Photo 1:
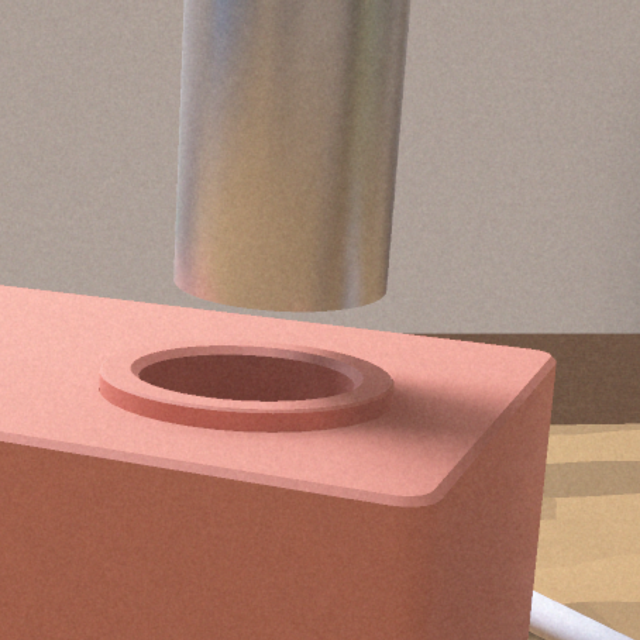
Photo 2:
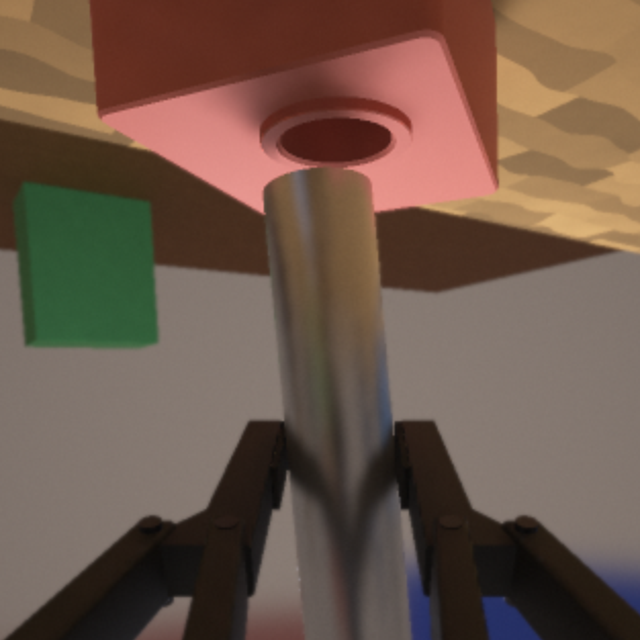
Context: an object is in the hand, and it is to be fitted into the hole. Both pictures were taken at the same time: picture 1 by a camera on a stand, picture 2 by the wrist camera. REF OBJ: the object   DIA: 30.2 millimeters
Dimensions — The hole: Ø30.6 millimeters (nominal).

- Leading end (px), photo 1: [279, 283]
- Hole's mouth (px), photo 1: [246, 371]
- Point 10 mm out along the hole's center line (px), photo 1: [250, 301]
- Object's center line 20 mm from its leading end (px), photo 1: [288, 142]
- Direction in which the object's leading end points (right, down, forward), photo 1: [-0.04, 0.95, 0.31]
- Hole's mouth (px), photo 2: [336, 145]
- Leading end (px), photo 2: [317, 191]
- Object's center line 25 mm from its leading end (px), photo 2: [325, 282]
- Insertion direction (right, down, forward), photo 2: [-0.04, -1.00, -0.09]
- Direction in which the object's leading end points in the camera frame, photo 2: [-0.09, -1.00, -0.04]
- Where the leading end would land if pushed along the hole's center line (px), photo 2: [315, 145]
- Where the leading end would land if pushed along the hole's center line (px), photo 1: [275, 366]
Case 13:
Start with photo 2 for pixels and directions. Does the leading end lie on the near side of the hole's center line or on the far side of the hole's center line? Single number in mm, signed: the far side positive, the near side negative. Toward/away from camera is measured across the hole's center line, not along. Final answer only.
0
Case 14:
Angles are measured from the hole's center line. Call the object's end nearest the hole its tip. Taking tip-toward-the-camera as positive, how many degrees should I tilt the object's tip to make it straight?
3 degrees
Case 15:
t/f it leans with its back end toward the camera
true
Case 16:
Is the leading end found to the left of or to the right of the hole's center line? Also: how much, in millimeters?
6 mm left
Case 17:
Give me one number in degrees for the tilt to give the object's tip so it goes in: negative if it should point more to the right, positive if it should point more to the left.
-3°
